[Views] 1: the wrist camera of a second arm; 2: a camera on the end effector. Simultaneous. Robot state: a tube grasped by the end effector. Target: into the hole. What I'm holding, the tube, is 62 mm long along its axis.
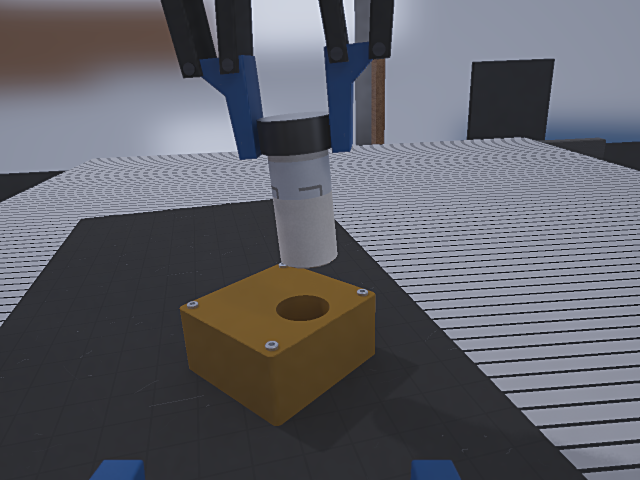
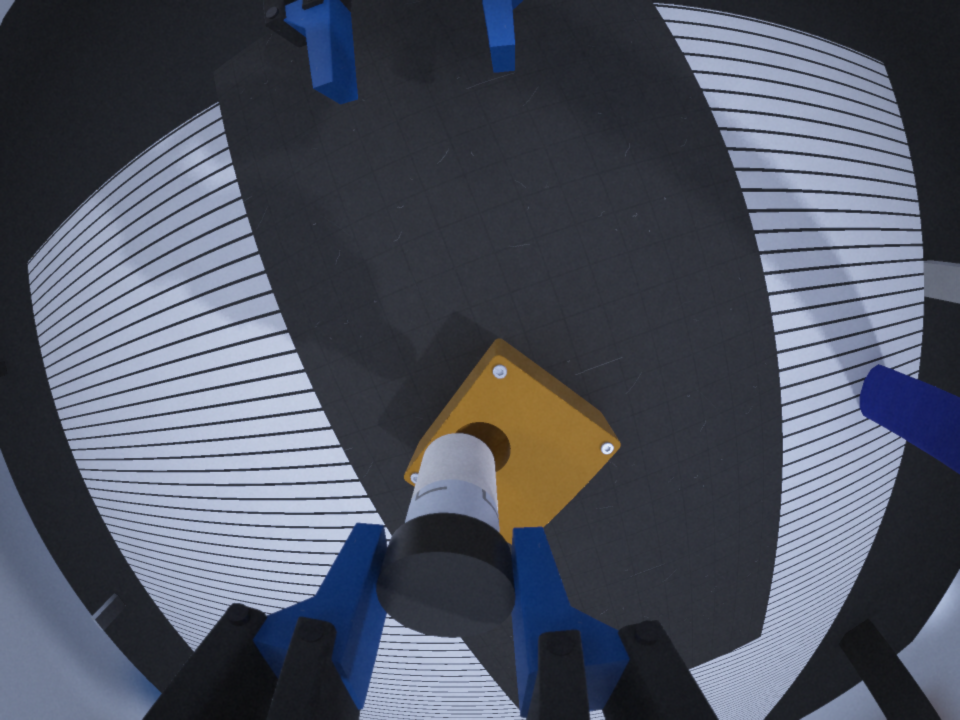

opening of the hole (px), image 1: [302, 307]
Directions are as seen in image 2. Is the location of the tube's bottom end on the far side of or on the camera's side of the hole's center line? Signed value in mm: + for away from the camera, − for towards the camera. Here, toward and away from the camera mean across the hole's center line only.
-9
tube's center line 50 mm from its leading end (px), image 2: [448, 563]
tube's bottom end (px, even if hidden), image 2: [458, 464]
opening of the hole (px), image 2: [480, 449]
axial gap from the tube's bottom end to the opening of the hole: 30 mm
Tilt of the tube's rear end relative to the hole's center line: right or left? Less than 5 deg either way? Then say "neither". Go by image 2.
neither
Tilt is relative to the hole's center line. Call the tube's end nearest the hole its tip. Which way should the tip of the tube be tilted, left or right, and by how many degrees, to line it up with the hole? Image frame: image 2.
Right, 3 degrees
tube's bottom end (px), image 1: [309, 258]
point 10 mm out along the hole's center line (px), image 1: [301, 289]
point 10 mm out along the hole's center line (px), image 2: [478, 460]
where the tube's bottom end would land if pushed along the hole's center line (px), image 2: [466, 429]
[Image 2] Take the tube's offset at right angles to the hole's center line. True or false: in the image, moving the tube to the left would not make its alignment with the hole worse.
False
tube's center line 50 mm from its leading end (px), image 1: [297, 146]
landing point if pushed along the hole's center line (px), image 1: [312, 317]
